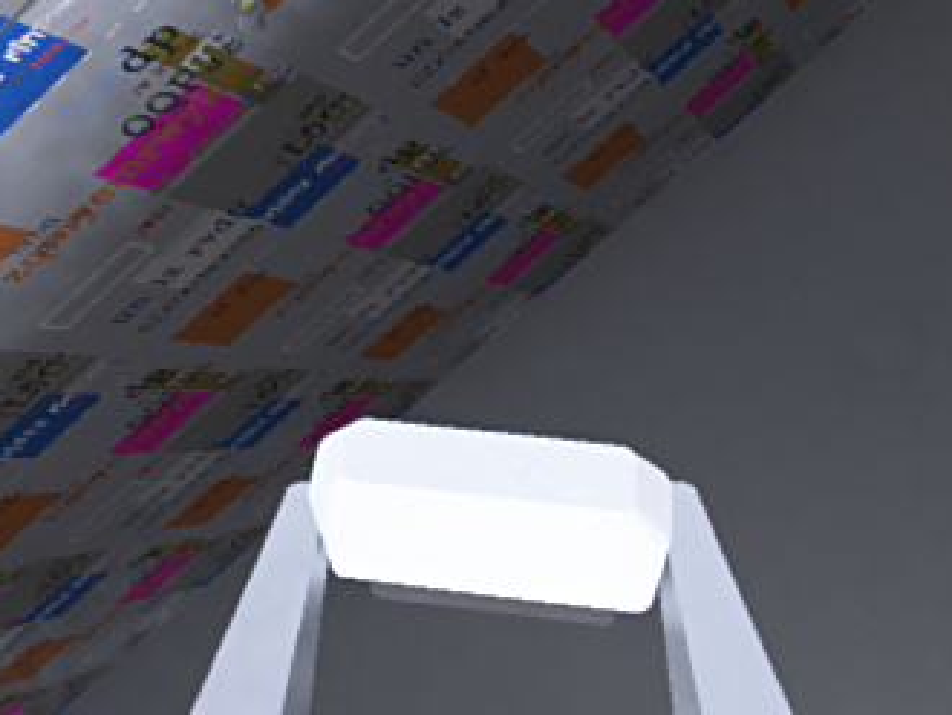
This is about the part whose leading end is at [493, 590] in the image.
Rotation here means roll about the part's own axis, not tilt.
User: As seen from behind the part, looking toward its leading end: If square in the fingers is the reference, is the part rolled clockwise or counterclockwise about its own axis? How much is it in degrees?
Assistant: clockwise, 6 degrees
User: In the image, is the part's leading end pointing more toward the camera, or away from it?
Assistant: away
